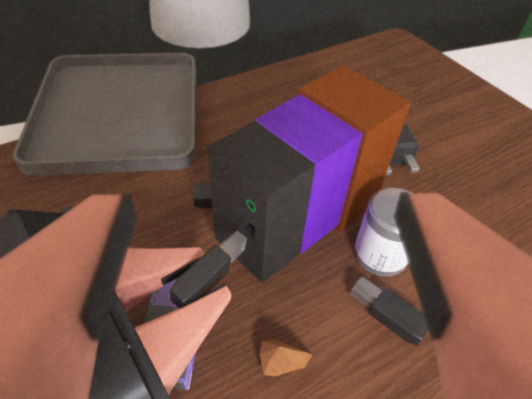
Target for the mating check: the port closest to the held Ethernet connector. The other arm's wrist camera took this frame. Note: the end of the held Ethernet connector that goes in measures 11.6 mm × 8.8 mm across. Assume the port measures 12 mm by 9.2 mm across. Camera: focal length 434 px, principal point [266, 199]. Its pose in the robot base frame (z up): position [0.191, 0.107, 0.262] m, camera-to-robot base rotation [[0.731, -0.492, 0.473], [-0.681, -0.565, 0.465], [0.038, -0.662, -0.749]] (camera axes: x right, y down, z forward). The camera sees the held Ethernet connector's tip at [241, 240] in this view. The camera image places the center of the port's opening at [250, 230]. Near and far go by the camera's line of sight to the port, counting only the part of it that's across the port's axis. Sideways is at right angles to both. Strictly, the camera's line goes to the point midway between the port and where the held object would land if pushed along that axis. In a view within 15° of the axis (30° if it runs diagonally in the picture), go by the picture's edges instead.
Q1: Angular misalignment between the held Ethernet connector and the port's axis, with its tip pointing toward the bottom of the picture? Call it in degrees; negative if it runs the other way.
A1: -7
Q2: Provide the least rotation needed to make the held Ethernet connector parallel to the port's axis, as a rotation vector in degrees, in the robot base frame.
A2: [0, 0, -9]
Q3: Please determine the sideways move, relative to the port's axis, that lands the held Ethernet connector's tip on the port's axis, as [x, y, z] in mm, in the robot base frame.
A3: [0.0, 1.2, 0.7]
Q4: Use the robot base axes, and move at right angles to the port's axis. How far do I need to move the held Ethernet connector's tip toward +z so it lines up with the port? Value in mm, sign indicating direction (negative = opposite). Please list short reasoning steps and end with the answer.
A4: Move toward the bottom of the picture ≈ -1.4 mm, along [0.00, -0.87, -0.49]
Move away from the viewer ≈ -0.1 mm, along [0.00, 0.49, -0.87]
z: -1.4 × -0.49 + -0.1 × -0.87 = 0.8 mm
Answer: 0.8
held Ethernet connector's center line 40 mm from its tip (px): [187, 291]
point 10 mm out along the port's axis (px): [236, 240]
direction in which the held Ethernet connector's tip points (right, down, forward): [0.62, -0.57, 0.54]
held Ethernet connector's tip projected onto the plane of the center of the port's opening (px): [252, 232]
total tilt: 9°
